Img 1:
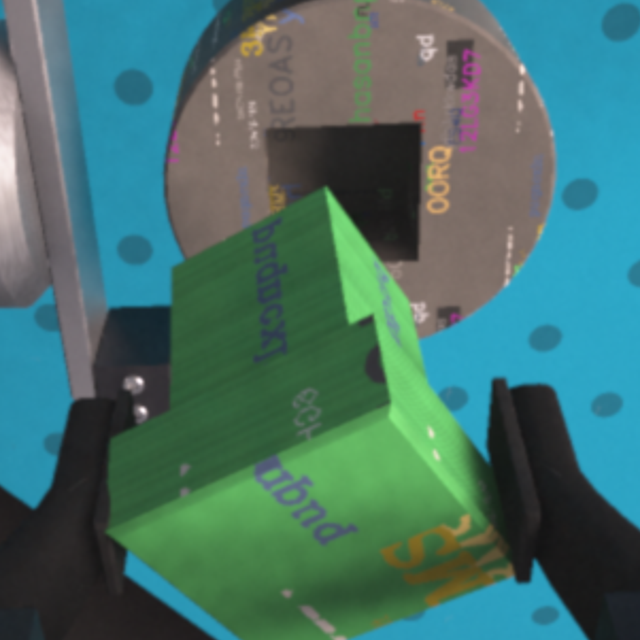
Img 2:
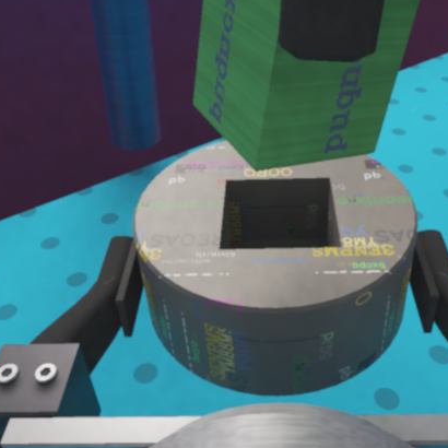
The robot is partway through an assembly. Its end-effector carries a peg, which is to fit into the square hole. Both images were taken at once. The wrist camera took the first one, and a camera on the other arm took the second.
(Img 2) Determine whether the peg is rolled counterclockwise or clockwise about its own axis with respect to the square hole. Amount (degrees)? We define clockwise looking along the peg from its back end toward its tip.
counterclockwise, 29°
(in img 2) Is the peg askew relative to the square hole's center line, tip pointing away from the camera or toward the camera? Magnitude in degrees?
toward, 4°
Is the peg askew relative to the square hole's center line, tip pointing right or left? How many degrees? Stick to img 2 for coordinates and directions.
left, 10°
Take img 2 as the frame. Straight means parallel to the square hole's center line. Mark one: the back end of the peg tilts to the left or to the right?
right
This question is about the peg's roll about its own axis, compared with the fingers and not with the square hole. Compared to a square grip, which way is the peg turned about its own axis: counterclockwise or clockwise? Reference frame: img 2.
counterclockwise
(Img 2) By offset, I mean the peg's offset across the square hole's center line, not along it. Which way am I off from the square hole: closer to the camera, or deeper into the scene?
Closer to the camera.
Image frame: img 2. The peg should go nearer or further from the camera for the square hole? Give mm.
Further, 10.3 mm.
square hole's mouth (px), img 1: (343, 197)
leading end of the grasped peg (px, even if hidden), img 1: (292, 281)
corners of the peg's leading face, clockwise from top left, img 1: (178, 265), (322, 189), (401, 296), (265, 362)
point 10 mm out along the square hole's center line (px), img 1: (346, 221)
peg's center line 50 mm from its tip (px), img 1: (321, 522)
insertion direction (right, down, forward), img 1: [0.00, -0.51, 0.86]
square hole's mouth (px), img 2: (278, 210)
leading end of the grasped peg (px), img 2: (280, 130)
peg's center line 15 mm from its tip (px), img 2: (293, 66)
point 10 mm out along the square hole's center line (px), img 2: (278, 179)
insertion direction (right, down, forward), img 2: [0.04, 0.82, 0.57]
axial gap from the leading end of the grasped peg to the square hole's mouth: 3.02 cm
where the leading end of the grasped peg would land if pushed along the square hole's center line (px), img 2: (282, 236)
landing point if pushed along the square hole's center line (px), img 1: (290, 201)
